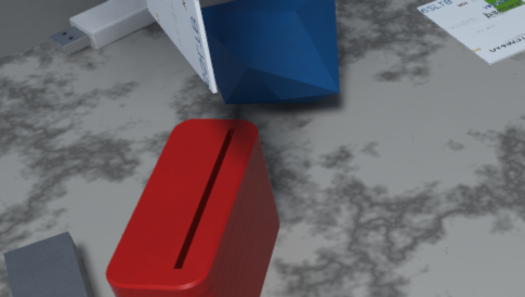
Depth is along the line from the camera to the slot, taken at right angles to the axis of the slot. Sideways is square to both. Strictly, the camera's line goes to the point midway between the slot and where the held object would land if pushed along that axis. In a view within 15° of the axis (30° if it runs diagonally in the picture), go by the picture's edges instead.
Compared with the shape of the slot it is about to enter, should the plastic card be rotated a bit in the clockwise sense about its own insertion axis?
Yes
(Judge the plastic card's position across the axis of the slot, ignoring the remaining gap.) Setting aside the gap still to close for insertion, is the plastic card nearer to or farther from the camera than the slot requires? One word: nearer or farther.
farther
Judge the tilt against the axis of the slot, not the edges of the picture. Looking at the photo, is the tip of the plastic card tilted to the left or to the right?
To the left.
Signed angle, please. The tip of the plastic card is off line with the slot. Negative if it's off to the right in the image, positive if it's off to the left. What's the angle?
4°
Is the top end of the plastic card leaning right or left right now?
Right
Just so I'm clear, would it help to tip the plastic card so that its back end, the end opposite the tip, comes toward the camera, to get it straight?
Yes
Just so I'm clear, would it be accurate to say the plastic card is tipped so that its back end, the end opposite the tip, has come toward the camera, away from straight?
No
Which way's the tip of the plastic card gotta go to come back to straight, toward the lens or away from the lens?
Away
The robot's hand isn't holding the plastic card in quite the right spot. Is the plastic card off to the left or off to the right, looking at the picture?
It's off to the right.
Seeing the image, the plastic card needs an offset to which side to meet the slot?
The left
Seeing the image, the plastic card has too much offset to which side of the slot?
The right
